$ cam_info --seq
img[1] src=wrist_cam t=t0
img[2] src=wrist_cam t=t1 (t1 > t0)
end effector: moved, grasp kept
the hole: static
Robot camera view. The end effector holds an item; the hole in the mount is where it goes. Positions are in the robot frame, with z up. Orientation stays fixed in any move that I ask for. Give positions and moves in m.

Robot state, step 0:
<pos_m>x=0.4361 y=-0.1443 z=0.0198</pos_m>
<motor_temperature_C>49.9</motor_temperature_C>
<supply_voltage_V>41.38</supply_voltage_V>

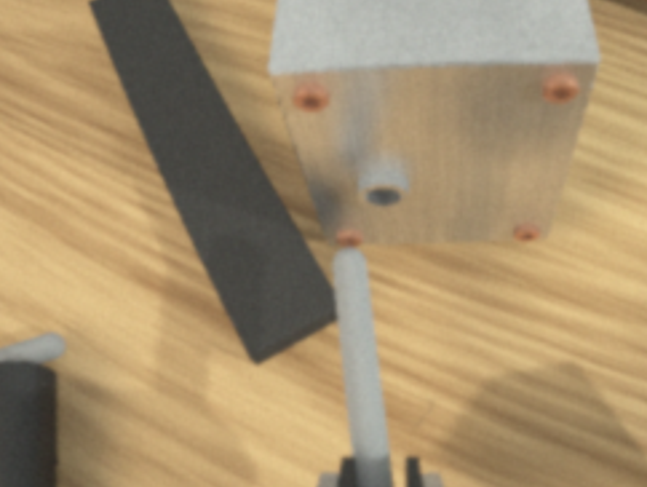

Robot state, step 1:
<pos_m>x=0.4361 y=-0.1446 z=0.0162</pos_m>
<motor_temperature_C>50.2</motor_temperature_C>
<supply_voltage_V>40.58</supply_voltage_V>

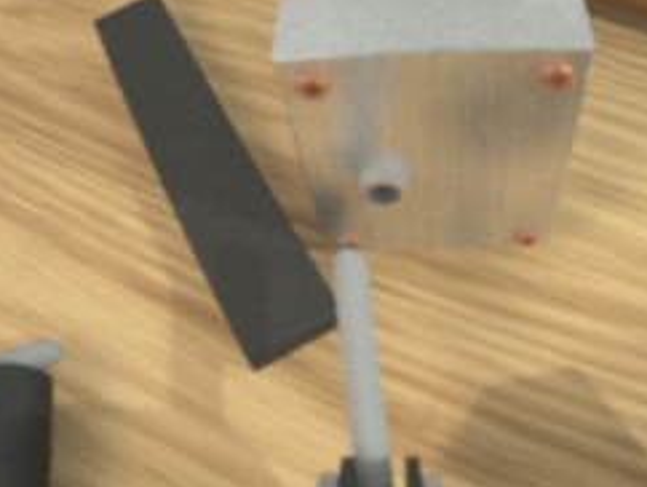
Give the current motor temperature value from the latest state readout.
50.2 C

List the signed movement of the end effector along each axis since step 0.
x=0.0000 y=-0.0003 z=-0.0036
